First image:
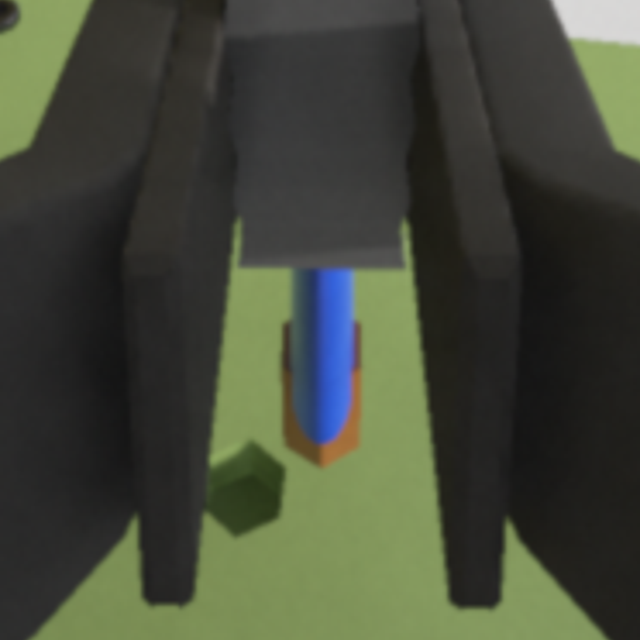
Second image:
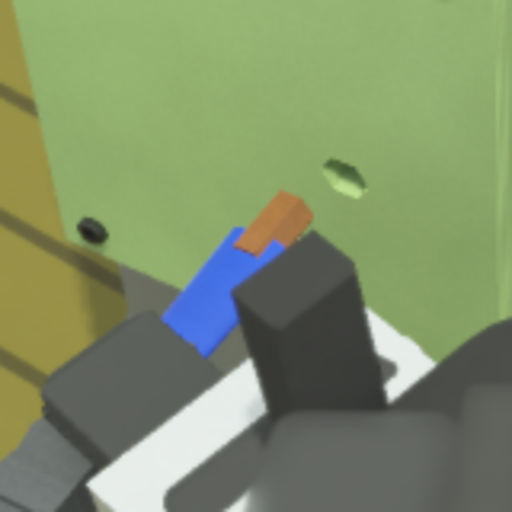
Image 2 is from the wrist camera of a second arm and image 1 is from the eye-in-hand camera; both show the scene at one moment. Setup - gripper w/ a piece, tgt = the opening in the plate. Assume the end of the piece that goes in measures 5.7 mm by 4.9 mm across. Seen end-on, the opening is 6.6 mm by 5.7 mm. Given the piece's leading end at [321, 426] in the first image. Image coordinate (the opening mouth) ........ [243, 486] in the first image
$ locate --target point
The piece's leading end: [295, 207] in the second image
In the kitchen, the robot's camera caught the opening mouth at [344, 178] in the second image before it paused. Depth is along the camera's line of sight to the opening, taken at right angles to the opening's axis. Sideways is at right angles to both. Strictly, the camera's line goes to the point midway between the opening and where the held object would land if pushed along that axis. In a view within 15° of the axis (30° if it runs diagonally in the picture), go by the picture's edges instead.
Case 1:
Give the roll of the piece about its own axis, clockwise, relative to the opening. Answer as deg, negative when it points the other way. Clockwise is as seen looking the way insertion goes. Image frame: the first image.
-6
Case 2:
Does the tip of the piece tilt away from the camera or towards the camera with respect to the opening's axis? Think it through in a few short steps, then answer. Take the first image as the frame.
If it were straight, the piece would be seen about 25° from end-on
It's seen about 28° from end-on
Its back end leans 28 - 25 = 3° away from the camera, so its tip points towards the camera
=> Towards
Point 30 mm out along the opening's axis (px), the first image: [234, 244]
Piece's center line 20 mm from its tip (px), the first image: [321, 232]
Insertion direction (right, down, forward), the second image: [0.44, -0.64, 0.62]
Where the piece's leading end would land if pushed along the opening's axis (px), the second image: [340, 148]
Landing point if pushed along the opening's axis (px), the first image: [318, 495]
